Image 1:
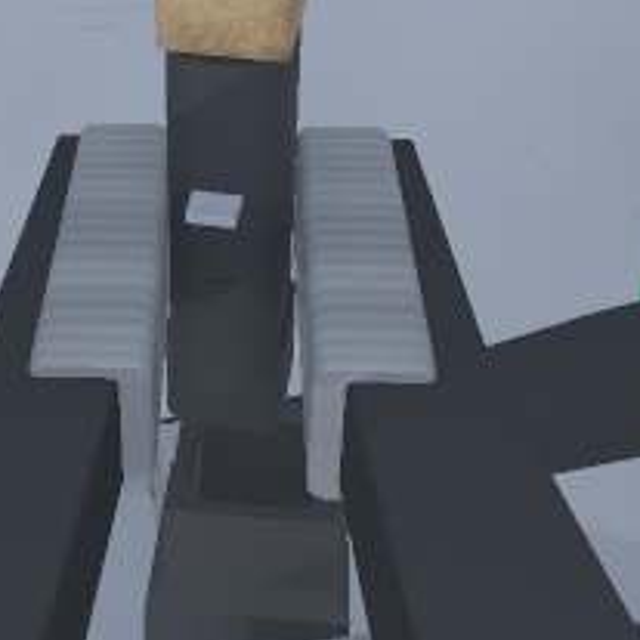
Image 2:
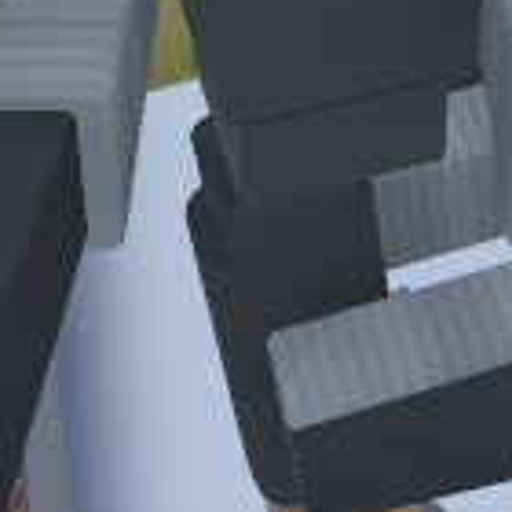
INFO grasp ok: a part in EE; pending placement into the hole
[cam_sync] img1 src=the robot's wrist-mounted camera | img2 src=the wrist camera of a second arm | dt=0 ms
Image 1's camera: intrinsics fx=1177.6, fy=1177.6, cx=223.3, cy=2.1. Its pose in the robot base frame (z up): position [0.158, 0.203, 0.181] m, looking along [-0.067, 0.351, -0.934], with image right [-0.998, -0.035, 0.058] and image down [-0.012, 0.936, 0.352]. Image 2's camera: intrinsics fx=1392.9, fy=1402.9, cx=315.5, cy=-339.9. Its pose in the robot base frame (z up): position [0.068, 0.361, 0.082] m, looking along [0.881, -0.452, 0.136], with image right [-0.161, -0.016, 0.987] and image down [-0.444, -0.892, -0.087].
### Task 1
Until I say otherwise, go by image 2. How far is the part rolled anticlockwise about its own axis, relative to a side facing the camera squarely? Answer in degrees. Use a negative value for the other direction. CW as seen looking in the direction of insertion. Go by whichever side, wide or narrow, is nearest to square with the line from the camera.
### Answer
-13

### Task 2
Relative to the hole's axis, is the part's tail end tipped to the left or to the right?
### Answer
Right

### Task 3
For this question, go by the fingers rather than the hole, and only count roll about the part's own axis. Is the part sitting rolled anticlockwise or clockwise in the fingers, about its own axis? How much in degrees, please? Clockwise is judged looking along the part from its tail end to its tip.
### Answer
10 degrees clockwise

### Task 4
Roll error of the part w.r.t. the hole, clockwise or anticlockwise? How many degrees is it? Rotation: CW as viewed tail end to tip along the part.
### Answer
6 degrees clockwise

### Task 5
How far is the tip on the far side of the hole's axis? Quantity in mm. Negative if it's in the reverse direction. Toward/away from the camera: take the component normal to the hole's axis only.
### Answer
2

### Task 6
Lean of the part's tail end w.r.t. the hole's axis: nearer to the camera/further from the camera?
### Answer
Further

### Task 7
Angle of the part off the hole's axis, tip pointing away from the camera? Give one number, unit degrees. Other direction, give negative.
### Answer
-3
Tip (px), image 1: [231, 385]
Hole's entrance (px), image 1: [257, 456]
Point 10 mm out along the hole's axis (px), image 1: [262, 366]
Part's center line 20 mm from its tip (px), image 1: [233, 215]
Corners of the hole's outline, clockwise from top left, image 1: [203, 410], [318, 420], [317, 506], [190, 494]
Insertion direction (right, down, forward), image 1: [-0.03, 0.94, 0.34]
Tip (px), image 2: [268, 142]
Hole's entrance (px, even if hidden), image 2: [313, 108]
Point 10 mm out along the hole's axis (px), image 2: [313, 202]
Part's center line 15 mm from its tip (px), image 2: [292, 265]
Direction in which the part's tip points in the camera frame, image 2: [-0.12, -0.86, -0.50]
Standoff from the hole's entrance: 5 mm
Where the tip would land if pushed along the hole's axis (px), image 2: [266, 91]
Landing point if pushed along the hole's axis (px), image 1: [229, 432]

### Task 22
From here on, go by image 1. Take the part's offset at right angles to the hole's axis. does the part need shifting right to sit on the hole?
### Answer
yes

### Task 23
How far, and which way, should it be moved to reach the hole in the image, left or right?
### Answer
3 mm right
